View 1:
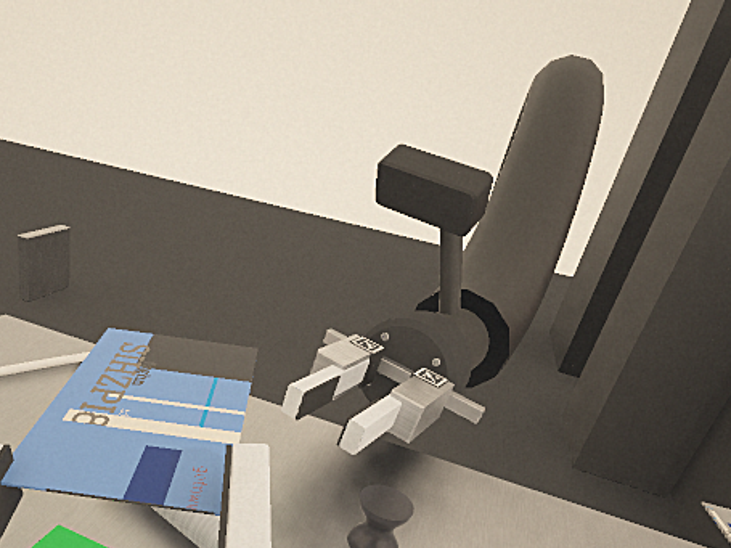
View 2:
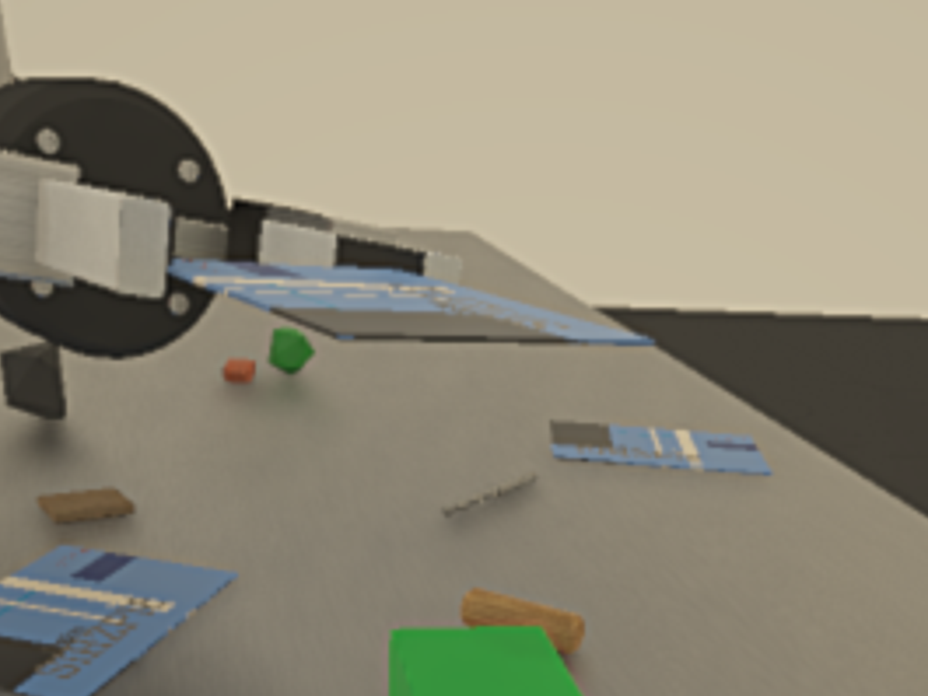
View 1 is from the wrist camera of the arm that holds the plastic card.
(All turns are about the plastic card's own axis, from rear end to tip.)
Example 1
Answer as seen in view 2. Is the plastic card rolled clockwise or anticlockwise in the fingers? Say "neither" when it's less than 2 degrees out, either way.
Anticlockwise
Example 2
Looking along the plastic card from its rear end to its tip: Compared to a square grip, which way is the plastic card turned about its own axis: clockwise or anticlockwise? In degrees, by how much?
Clockwise, 6 degrees
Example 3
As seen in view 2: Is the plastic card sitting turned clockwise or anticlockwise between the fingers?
Anticlockwise
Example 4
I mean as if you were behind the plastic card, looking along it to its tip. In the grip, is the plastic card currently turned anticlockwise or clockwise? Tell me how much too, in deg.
Clockwise, 6 degrees
